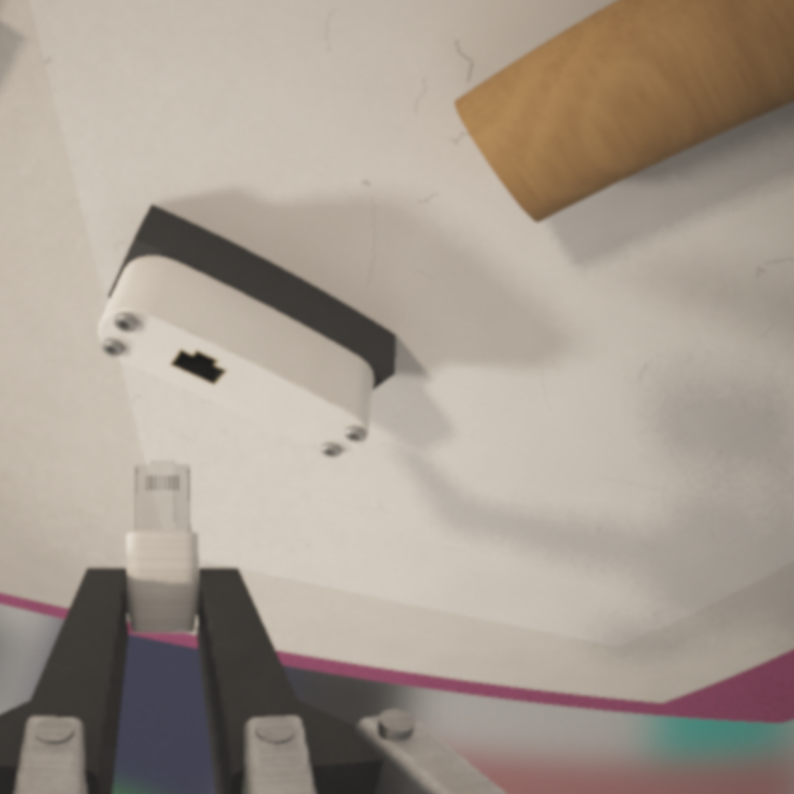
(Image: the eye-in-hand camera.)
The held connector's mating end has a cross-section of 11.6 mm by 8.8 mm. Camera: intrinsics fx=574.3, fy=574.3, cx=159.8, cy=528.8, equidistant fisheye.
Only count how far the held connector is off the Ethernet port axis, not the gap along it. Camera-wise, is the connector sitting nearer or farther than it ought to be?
nearer

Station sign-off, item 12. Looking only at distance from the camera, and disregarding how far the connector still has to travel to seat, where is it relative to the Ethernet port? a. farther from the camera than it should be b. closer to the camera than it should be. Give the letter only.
b

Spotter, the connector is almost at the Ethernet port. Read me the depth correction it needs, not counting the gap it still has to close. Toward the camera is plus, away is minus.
-1.4 mm

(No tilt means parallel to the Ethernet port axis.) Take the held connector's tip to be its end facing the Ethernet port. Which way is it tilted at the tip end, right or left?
left

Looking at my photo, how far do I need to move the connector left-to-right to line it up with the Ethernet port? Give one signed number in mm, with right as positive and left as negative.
+1.0 mm

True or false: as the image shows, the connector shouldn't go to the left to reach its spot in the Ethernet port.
True

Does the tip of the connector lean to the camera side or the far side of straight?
It leans to the camera side, by 8°.

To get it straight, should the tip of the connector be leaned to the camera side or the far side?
Lean it 8° to the far side.
